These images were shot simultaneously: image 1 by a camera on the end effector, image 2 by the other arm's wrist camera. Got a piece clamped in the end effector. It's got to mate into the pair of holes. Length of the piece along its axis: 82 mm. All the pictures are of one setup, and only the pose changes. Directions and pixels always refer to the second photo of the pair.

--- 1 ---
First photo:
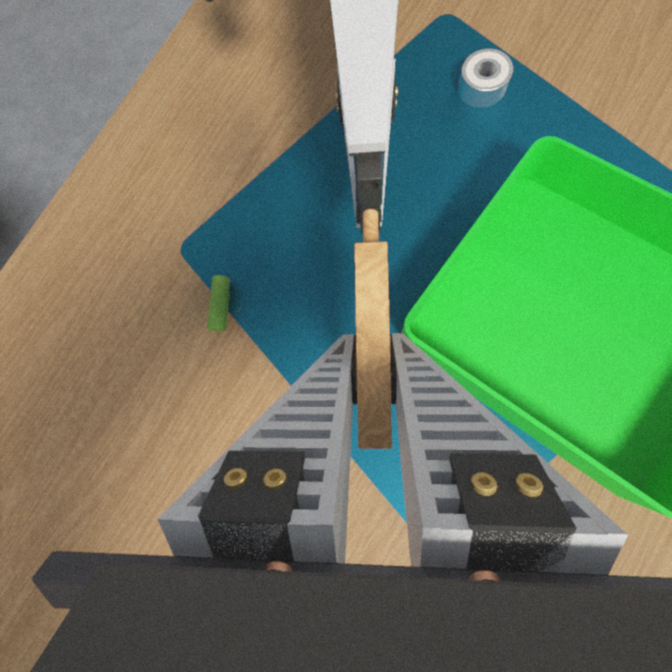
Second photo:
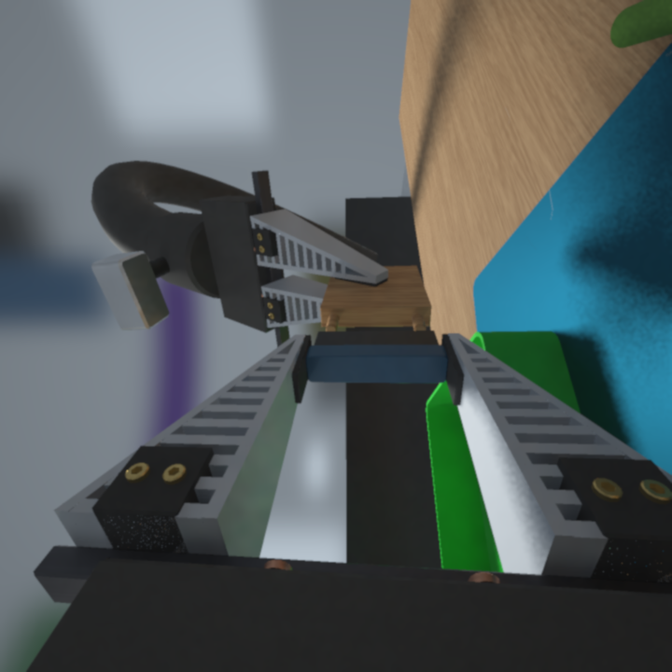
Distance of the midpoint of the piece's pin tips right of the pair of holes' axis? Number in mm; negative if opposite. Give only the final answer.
0.0
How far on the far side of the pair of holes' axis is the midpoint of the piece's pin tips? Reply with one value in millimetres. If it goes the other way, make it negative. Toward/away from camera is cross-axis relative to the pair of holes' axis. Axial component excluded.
0.0
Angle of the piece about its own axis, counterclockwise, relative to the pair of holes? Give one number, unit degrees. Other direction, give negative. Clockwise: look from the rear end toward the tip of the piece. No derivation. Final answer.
0.0
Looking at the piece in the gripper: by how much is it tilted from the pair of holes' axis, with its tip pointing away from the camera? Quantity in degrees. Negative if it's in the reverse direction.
0.0
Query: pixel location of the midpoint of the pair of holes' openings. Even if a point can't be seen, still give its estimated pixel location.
(375, 340)

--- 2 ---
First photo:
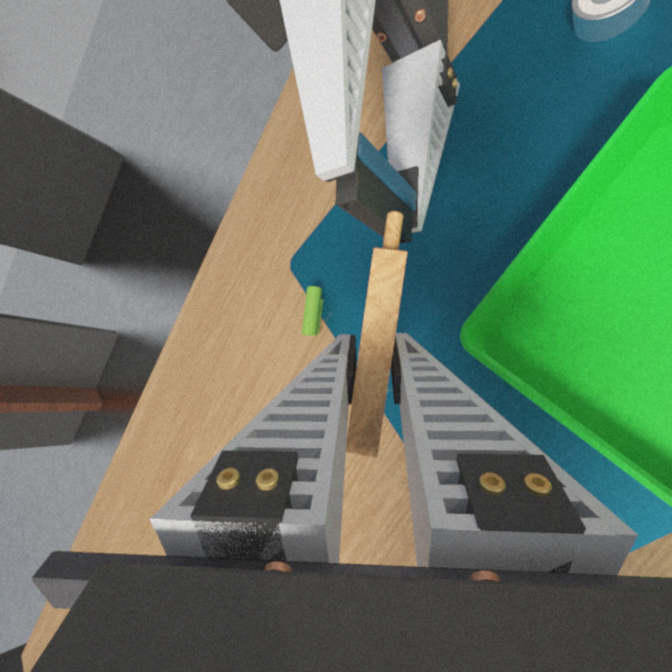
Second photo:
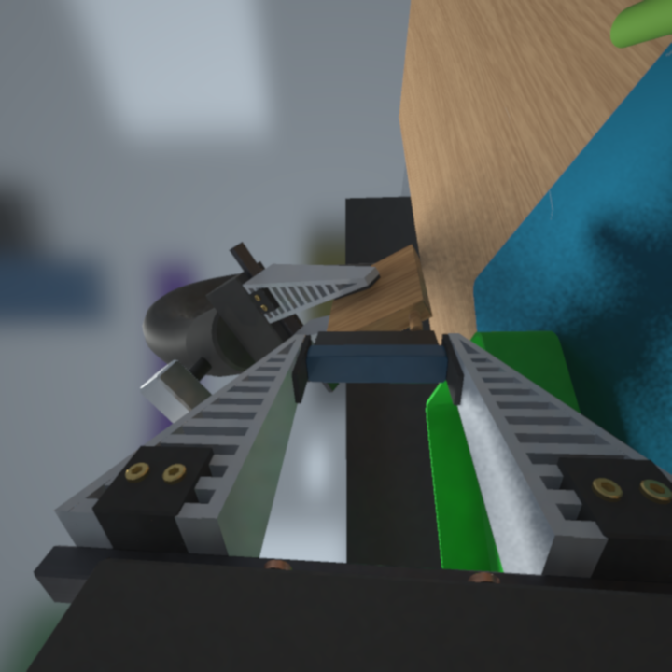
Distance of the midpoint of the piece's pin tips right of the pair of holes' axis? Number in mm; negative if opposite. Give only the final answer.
0.1
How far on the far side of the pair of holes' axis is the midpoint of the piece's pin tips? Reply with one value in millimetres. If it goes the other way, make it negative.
6.7
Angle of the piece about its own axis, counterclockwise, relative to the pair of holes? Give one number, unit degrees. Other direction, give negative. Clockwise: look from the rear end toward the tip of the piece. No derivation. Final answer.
-28.6
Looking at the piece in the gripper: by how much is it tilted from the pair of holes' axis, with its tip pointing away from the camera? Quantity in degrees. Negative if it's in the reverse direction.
7.6
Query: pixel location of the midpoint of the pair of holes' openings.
(375, 340)

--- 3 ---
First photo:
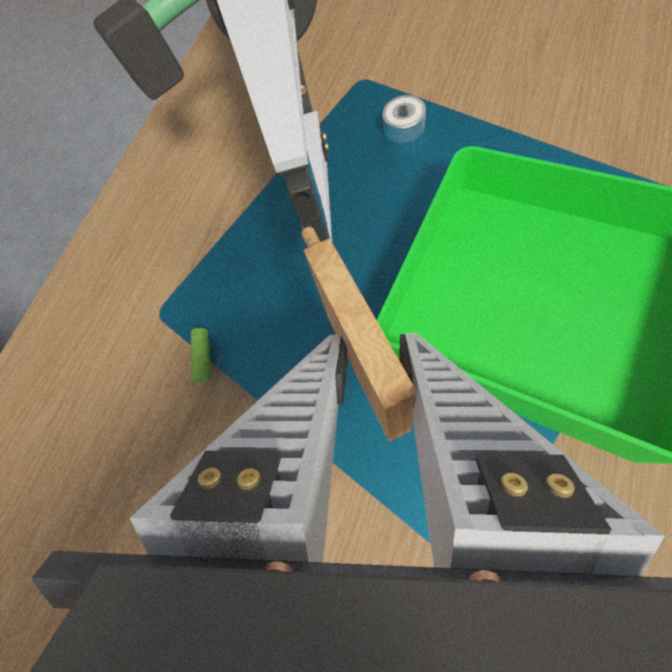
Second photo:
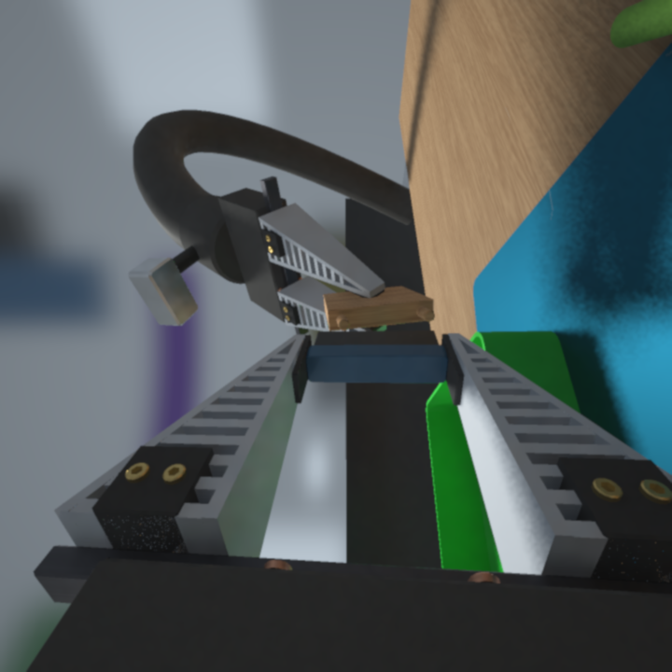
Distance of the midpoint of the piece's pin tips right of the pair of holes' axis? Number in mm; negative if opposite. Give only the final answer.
5.7
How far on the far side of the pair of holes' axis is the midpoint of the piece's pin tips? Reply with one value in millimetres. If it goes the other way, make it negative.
-1.7
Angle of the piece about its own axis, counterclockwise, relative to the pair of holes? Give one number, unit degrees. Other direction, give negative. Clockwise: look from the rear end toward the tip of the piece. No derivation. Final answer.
-2.5
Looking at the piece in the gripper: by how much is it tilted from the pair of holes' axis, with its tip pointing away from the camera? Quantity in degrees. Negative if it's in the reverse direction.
-13.2
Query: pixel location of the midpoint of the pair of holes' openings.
(375, 340)
